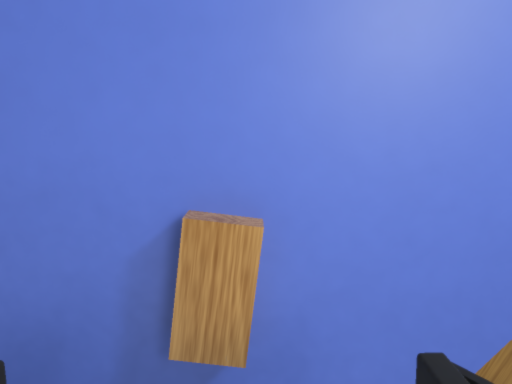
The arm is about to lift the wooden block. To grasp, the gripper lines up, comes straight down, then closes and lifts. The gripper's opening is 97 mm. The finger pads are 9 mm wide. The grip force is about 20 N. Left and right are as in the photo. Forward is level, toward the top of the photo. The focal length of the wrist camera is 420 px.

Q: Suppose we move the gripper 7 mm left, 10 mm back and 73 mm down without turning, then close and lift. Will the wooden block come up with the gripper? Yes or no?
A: No

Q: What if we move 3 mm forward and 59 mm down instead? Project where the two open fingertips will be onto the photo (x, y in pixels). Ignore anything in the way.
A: (98, 280) and (355, 276)

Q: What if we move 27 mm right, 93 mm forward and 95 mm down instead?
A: (180, 48) and (406, 45)

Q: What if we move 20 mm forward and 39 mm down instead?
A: (71, 251) and (373, 246)

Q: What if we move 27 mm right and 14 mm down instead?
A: (136, 350) and (493, 344)
